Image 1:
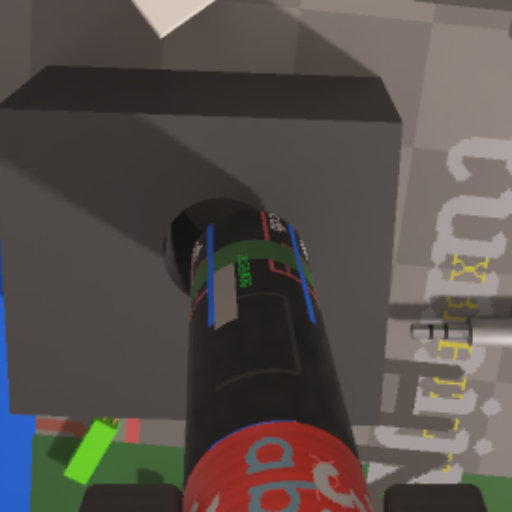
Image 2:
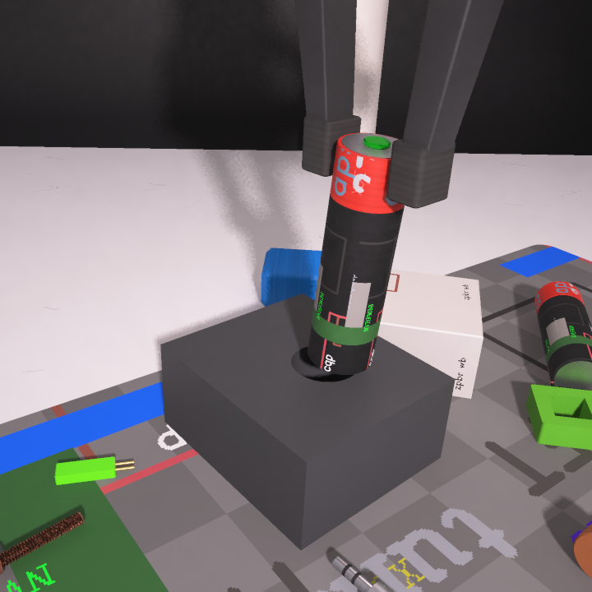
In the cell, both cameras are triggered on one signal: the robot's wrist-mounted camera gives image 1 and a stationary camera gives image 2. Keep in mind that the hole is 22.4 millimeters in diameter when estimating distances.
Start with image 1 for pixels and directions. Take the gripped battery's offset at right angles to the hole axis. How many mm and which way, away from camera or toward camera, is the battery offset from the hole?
1.5 mm toward the camera.

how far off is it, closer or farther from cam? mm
closer, 1.5 mm

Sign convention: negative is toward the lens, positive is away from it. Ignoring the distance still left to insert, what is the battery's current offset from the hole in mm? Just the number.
-1.5

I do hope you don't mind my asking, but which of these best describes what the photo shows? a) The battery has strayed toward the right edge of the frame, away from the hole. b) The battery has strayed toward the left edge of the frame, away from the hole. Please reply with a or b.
a

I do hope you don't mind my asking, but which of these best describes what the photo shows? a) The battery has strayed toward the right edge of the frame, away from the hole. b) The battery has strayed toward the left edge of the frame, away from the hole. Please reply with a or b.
a

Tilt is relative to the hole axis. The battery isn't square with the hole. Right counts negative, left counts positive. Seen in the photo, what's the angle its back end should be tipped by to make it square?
6°
